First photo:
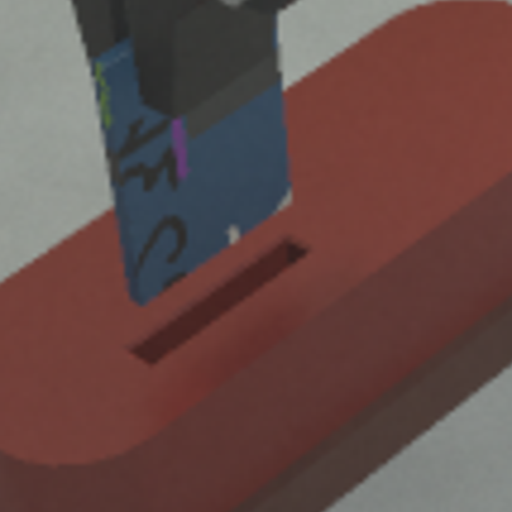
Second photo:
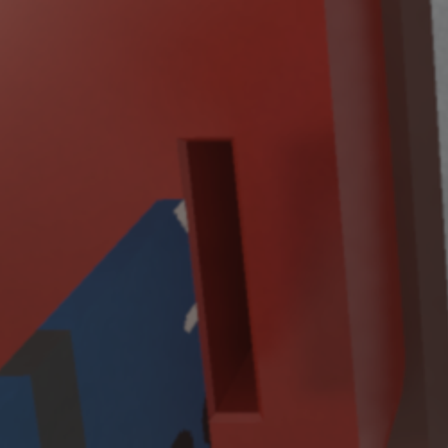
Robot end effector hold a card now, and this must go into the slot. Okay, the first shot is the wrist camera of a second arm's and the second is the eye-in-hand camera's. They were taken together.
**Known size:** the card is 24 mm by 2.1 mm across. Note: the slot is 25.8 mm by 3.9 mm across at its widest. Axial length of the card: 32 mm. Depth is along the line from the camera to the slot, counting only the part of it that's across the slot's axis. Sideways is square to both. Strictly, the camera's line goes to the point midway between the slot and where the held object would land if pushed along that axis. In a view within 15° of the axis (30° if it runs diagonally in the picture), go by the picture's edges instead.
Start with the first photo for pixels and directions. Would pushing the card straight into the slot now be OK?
Yes. It's lined up and straight, so slide it straight in.

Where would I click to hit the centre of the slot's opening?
(220, 297)

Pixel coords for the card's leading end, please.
(212, 251)

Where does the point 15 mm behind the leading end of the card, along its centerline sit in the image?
(199, 144)

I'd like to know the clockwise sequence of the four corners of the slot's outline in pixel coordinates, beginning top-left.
(128, 348), (285, 236), (309, 249), (151, 362)

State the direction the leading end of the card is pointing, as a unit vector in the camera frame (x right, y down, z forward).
[0.16, 0.67, 0.72]

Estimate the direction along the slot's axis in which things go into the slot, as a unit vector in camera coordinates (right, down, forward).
[0.16, 0.67, 0.73]

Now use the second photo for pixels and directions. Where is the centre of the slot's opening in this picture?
(221, 284)

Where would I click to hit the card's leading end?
(187, 339)

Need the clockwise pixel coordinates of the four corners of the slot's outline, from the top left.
(183, 143), (229, 143), (257, 416), (213, 417)

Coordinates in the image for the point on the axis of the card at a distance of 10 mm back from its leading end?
(129, 425)

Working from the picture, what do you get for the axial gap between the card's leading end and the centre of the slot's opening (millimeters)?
7.3 mm

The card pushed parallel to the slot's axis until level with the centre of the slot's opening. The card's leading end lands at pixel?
(221, 287)

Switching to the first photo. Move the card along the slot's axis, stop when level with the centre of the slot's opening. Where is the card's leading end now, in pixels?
(218, 299)
